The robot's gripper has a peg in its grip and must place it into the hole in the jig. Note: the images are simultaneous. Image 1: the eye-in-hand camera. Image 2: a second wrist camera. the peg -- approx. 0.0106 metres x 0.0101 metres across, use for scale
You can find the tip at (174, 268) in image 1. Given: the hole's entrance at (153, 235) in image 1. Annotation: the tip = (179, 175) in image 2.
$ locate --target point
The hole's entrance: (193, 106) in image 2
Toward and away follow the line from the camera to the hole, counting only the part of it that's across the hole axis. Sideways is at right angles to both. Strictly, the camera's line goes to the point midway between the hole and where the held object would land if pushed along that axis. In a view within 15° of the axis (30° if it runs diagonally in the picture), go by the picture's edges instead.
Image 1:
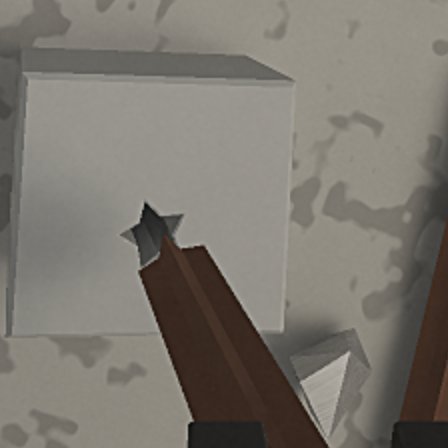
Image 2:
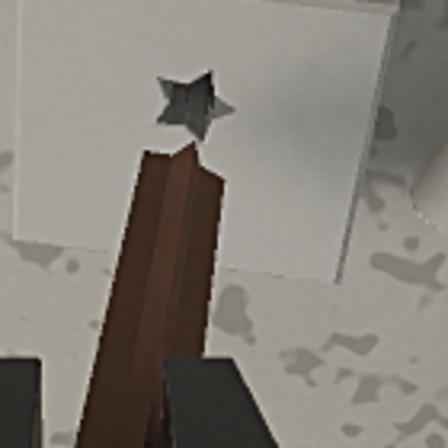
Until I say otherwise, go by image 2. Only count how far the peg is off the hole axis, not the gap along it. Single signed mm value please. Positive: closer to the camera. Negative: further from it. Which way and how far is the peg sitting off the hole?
-1.1
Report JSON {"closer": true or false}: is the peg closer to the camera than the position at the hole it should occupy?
{"closer": false}
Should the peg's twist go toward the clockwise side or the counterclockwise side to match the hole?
clockwise
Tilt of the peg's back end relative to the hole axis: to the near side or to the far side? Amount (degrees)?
0.0°
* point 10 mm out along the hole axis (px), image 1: (165, 260)
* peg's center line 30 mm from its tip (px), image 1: (231, 386)
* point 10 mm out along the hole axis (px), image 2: (186, 145)
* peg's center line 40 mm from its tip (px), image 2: (139, 400)
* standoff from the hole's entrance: 15.5 mm
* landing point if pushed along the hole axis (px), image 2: (190, 113)
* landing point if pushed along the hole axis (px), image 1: (155, 229)
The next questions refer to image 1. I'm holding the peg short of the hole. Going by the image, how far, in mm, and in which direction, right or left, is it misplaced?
0.7 mm, right
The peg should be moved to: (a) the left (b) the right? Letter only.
a
